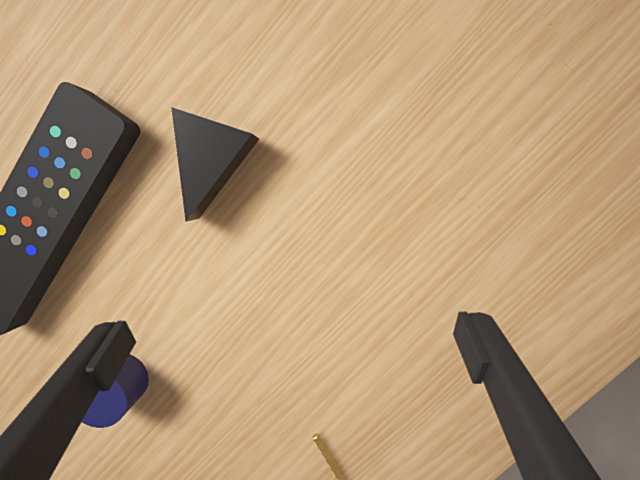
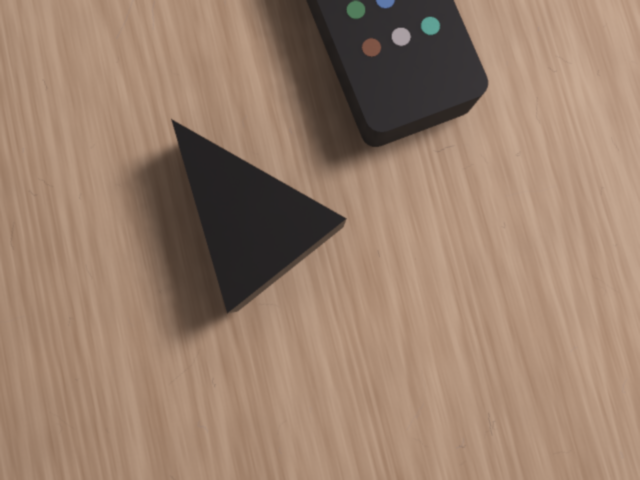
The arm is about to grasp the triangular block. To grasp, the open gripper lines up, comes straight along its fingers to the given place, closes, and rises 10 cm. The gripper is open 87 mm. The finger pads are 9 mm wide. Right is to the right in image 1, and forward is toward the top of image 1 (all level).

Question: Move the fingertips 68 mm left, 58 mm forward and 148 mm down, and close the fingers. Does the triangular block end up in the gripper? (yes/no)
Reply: yes

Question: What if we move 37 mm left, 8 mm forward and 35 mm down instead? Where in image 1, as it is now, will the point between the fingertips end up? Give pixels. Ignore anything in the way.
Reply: [200, 265]

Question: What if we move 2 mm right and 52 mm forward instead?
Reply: [297, 126]

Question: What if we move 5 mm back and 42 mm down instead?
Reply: [303, 294]

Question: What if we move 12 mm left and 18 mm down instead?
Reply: [259, 303]

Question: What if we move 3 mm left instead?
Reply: [279, 326]

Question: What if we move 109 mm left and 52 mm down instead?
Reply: [51, 274]

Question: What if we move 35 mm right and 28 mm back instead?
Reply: [416, 422]

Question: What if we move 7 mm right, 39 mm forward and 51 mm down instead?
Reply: [321, 181]
